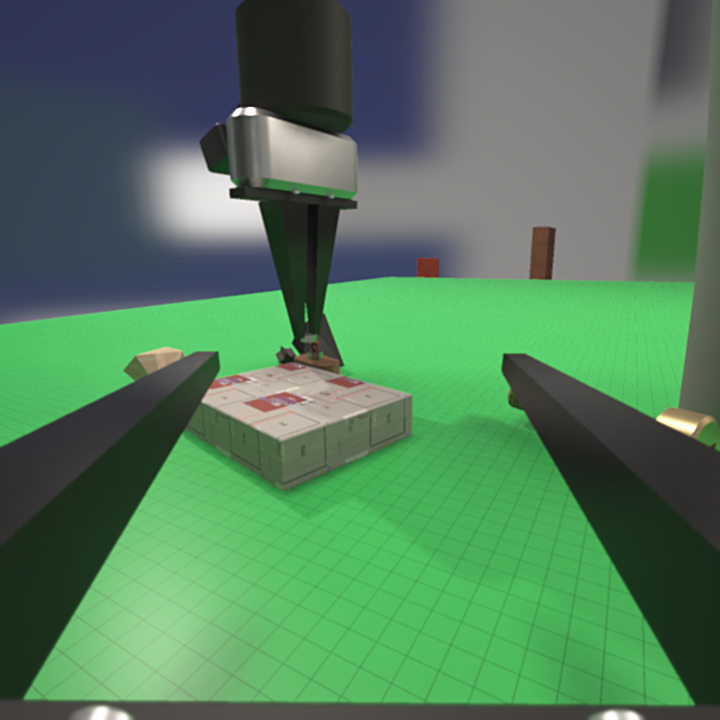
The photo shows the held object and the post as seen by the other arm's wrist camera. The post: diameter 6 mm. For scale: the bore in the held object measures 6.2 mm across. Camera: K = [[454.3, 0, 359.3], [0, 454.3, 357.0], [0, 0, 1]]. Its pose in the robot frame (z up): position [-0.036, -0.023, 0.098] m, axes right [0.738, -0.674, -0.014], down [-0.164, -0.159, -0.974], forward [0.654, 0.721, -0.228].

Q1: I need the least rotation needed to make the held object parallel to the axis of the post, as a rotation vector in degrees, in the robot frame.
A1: [0, 0, 0]
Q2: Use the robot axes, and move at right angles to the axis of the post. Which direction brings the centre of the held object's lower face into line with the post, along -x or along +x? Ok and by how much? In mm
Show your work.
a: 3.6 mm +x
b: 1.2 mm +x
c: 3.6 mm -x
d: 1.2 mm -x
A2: Move right ≈ 4.2 mm, along [0.81, -0.59, 0.00]
Move to the far side ≈ 0.3 mm, along [0.59, 0.81, 0.00]
x: 4.2 × 0.81 + 0.3 × 0.59 = 3.6 mm
Answer: a
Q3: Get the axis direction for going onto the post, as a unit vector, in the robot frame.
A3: [0.00, 0.00, -1.00]
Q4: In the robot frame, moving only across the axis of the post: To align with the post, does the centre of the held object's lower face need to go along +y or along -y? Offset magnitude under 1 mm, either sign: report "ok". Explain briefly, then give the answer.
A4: Move right ≈ 4.2 mm, along [0.81, -0.59, 0.00]
Move to the far side ≈ 0.3 mm, along [0.59, 0.81, 0.00]
y: 4.2 × -0.59 + 0.3 × 0.81 = -2.2 mm
Answer: -y
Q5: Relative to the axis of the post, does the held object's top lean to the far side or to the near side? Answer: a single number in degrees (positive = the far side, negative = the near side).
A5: 0
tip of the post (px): (314, 341)
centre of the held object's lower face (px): (308, 341)
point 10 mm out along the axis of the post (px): (314, 327)
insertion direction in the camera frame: [0.01, 0.97, 0.23]
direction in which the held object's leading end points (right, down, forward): [0.01, 0.97, 0.23]
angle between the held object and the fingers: 0°
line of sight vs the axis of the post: 79°
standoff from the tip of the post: 0.2 mm
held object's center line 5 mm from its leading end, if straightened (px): (308, 334)
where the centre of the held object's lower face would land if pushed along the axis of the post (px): (308, 341)
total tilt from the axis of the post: 0°
